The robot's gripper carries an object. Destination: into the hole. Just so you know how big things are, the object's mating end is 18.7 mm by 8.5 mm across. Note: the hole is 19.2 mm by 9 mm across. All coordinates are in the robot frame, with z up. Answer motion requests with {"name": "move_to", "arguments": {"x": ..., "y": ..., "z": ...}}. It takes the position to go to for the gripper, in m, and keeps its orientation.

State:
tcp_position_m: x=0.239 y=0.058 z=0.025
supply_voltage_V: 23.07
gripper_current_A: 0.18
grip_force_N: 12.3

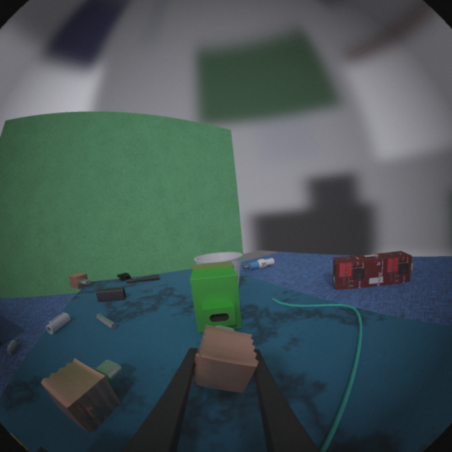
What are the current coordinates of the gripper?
x=0.239 y=0.058 z=0.025
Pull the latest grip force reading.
12.3 N
